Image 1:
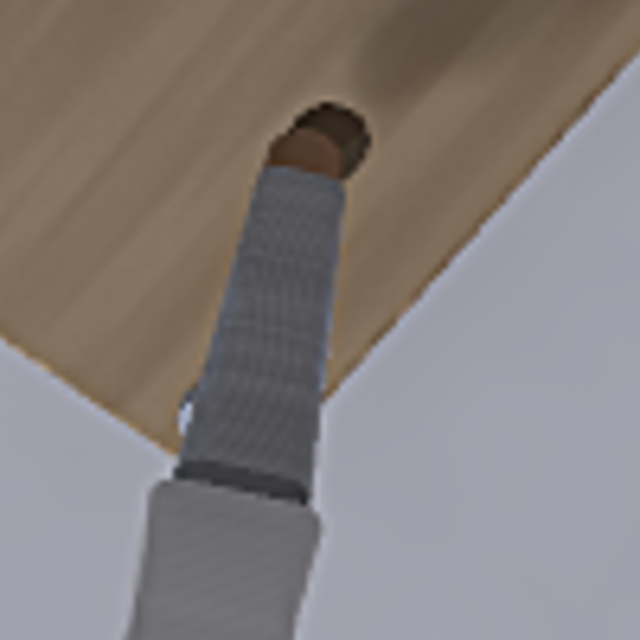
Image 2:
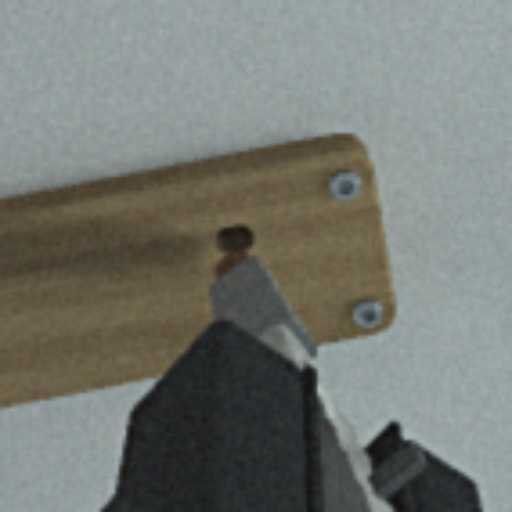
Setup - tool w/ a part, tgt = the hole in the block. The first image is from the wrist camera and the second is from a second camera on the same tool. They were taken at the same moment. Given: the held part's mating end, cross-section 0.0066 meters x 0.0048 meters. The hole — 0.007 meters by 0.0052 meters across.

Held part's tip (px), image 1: [302, 170]
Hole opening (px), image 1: [322, 149]
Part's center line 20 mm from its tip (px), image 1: [261, 373]
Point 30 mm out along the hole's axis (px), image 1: [270, 381]
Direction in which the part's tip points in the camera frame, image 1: [0.04, -0.51, 0.86]
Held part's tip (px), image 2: [232, 266]
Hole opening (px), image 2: [234, 239]
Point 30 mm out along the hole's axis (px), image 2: [242, 336]
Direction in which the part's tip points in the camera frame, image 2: [-0.20, -0.19, 0.96]
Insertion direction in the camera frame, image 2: [-0.08, -0.30, 0.95]
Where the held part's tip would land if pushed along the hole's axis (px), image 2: [231, 247]
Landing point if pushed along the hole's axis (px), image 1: [312, 128]
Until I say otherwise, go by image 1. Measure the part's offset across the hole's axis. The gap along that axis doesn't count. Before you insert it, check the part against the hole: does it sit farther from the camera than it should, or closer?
Closer
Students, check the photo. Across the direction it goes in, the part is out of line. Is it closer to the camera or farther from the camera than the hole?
Closer
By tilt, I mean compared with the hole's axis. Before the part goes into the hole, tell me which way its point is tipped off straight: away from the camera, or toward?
Toward
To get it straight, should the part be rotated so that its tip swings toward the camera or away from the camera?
Away from the camera
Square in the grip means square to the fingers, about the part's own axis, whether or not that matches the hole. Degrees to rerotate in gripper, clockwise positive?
-17°
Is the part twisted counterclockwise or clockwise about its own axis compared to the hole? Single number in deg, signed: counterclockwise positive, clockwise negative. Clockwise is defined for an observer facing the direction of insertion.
24
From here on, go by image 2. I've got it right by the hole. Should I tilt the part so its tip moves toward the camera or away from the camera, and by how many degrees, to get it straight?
Tip toward the camera, 6°
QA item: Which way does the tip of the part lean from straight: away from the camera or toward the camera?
The tip leans 6° away from the camera.
